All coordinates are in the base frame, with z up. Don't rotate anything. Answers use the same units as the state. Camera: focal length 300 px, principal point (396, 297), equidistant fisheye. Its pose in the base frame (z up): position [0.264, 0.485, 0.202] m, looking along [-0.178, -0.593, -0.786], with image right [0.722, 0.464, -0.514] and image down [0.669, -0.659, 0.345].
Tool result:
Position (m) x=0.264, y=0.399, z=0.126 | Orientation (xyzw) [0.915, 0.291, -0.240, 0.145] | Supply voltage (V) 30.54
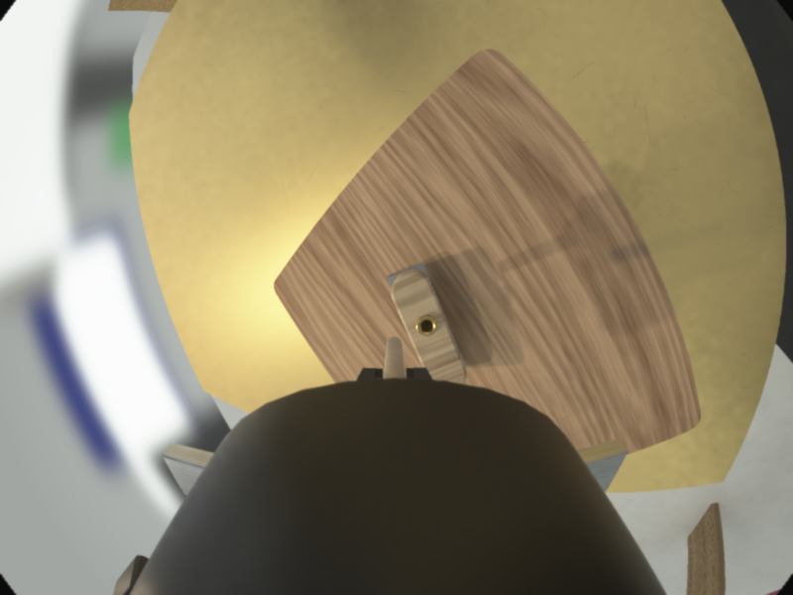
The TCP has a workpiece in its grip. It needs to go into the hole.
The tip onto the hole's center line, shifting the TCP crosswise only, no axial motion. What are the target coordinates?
x=0.280, y=0.407, z=0.117
